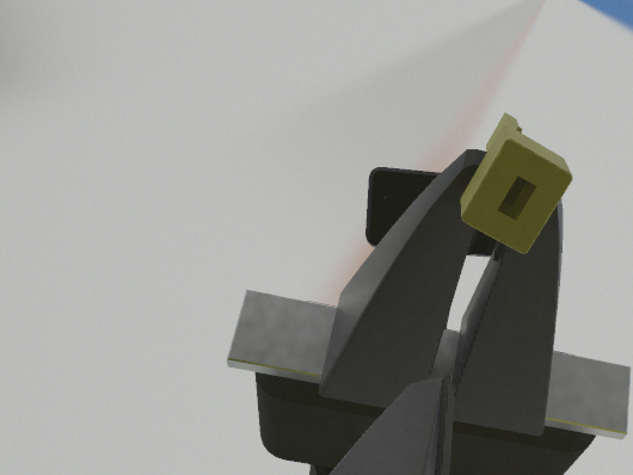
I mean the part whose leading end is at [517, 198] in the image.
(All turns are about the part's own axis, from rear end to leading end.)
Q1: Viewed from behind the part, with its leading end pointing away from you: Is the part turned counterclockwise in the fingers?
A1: Yes
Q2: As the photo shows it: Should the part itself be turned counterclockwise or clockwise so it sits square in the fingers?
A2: Counterclockwise
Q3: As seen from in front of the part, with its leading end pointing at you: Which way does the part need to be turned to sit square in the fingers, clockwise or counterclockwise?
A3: Counterclockwise
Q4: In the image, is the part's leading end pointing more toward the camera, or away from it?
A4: Toward
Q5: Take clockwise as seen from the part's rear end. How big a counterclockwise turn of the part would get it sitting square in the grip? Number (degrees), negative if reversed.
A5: -17
